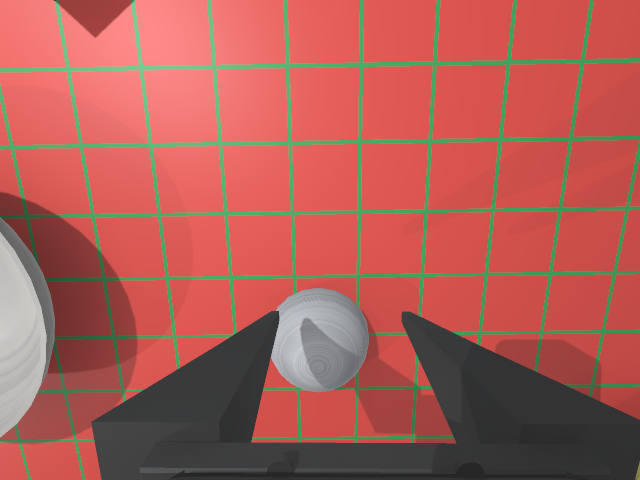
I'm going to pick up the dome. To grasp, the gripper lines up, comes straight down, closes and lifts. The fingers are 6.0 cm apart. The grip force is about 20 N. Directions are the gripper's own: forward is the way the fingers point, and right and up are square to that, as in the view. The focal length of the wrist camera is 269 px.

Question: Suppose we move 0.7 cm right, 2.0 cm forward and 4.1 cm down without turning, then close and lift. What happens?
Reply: A finger hits the dome on the way in.

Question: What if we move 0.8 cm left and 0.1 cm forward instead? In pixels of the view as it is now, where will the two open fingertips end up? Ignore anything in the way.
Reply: (262, 314) and (383, 315)

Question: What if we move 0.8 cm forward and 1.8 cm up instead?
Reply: (280, 274) and (398, 275)

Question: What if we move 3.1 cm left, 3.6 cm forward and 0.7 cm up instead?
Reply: (237, 278) and (335, 278)
